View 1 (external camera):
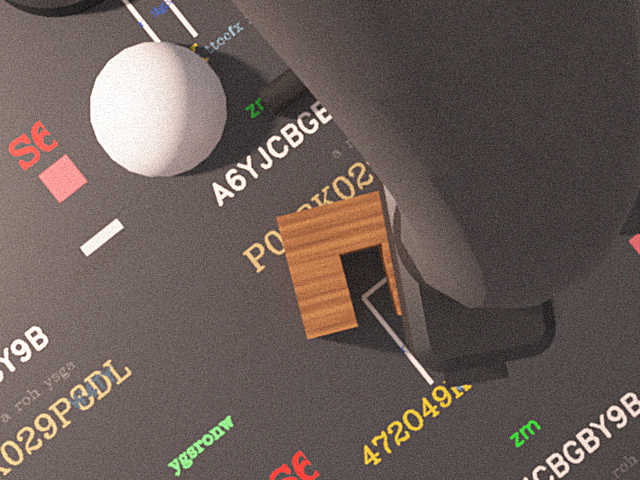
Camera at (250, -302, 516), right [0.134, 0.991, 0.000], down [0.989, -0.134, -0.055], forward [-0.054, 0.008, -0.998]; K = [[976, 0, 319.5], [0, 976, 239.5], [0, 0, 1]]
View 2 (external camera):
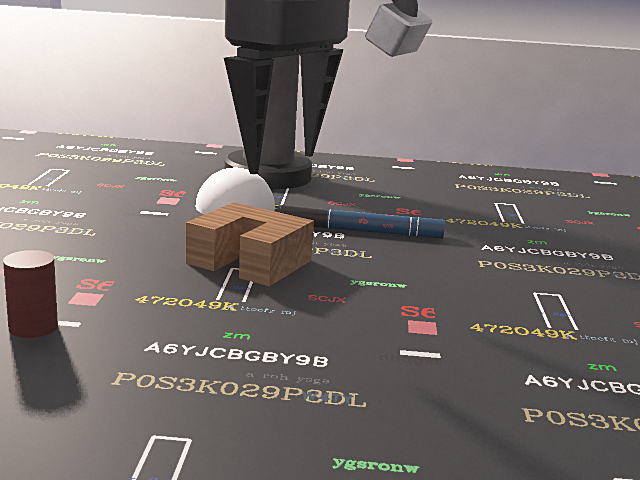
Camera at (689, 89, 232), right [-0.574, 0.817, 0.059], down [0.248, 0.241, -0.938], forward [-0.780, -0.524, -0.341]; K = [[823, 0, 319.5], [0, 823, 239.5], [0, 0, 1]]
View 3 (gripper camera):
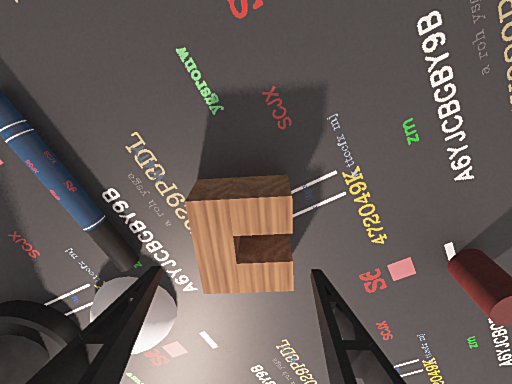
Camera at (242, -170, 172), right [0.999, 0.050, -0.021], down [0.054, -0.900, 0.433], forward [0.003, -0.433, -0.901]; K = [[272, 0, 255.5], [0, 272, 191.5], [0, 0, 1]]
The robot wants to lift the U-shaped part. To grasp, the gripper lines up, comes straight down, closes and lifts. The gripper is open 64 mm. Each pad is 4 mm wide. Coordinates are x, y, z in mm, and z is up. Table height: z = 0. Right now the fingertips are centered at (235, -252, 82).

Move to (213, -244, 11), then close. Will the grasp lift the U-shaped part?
No.
